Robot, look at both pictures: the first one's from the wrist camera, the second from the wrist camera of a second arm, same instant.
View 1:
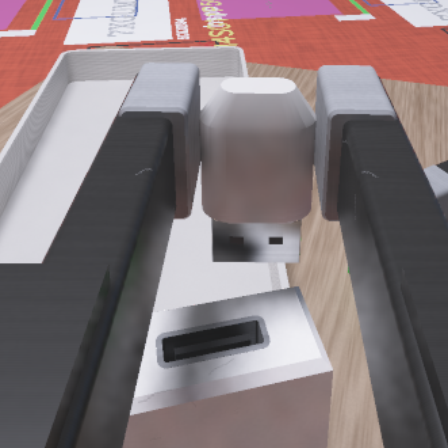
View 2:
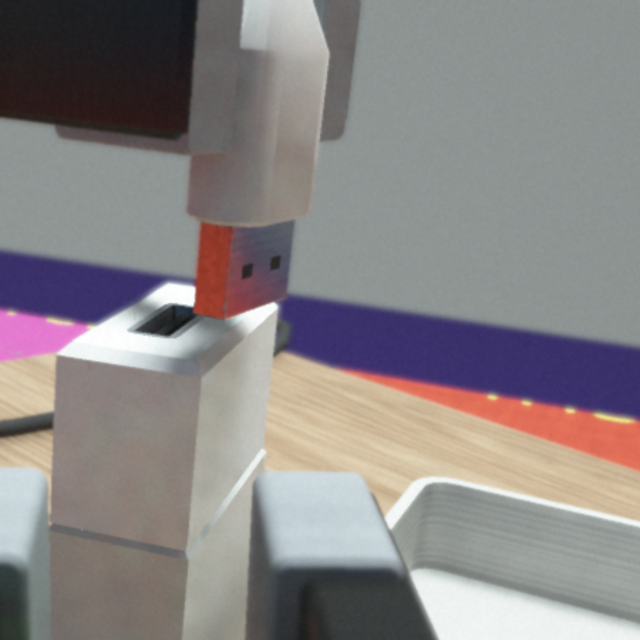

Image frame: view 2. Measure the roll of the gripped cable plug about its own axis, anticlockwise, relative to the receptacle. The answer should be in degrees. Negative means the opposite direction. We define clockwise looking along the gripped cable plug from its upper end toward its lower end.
-14
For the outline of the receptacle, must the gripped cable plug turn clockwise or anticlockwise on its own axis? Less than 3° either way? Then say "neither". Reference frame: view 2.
anticlockwise
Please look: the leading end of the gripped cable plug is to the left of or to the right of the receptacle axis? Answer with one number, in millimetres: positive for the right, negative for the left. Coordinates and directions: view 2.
9.3
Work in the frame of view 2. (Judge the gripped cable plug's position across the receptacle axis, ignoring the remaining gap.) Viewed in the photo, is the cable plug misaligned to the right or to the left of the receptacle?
Right
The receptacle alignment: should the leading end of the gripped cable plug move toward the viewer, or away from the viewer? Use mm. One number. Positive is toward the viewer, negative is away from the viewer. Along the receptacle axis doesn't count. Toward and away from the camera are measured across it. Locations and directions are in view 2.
-13.9
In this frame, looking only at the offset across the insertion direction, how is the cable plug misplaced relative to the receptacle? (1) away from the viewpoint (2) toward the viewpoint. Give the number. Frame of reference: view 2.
2
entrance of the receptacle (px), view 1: (213, 340)
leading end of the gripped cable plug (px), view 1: (256, 255)
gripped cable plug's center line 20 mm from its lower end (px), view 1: (257, 169)
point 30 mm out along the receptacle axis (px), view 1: (209, 200)
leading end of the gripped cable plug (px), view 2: (241, 306)
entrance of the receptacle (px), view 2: (171, 320)
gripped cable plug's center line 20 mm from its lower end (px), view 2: (256, 147)
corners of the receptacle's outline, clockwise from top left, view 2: (133, 331), (173, 304), (206, 309), (169, 337)
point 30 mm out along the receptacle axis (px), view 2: (187, 102)
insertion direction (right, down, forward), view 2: [-0.07, 0.94, 0.34]
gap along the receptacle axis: 6.1 mm
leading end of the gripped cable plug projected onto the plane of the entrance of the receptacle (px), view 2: (237, 351)
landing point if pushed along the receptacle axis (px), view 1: (255, 279)
